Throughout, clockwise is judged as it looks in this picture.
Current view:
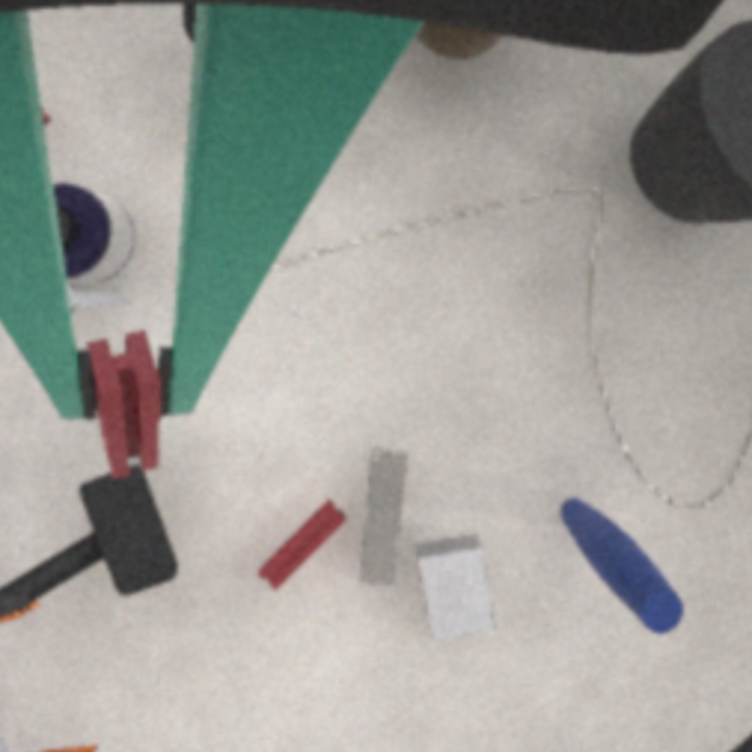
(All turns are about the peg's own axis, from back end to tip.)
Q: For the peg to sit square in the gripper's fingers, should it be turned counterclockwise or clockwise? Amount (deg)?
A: 11.5 deg clockwise
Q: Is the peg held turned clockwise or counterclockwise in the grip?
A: counterclockwise
